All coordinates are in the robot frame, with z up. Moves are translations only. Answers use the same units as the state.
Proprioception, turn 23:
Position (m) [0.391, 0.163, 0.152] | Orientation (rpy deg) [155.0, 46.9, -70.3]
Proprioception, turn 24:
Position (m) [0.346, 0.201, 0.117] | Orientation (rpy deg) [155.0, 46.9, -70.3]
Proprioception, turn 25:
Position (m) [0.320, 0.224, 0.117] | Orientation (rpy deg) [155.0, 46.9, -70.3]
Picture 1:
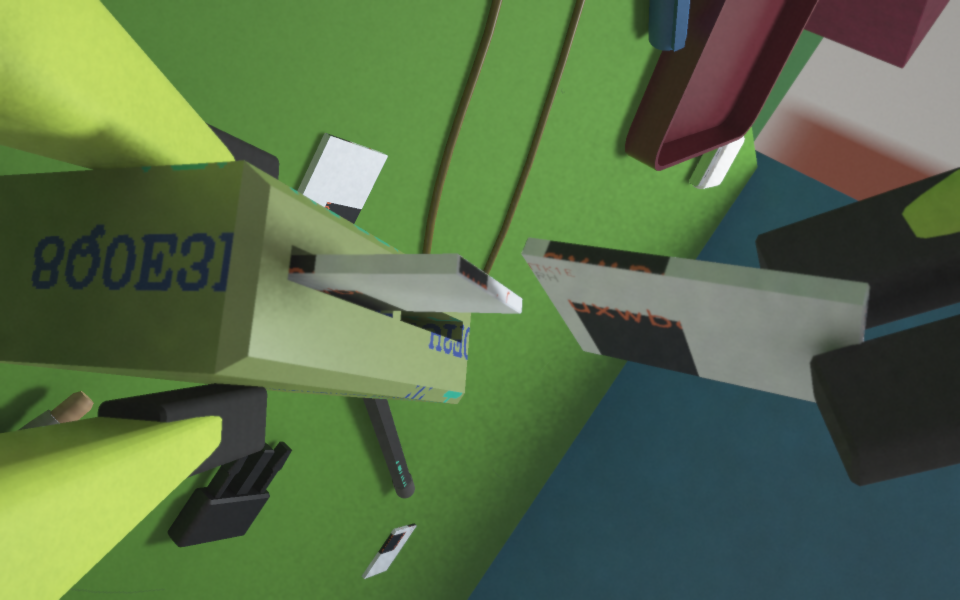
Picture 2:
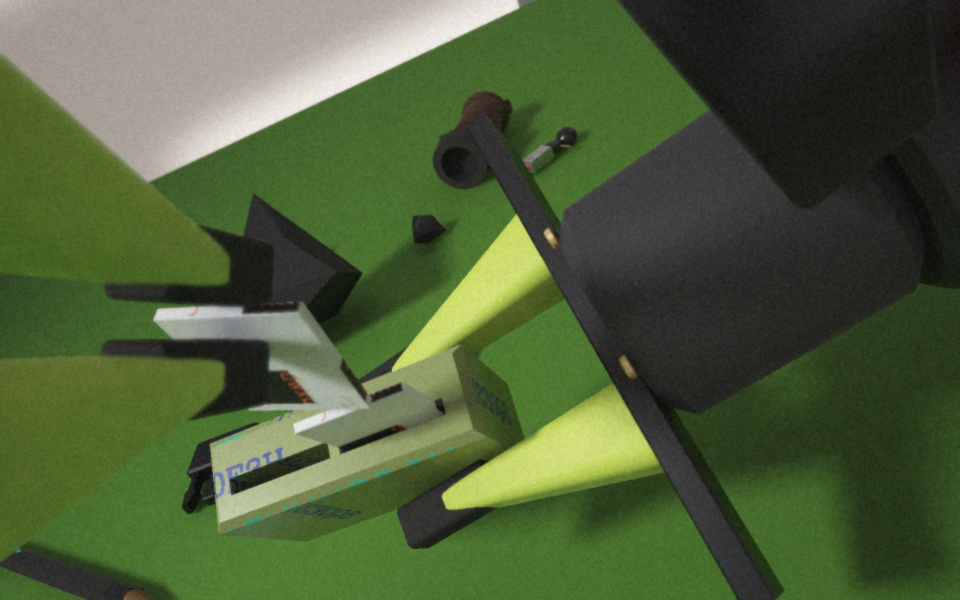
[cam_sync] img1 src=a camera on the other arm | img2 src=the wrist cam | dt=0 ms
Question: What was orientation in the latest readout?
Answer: [155.0, 46.9, -70.3]

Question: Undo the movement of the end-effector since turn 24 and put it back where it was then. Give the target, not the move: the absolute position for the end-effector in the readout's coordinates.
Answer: [0.346, 0.201, 0.117]
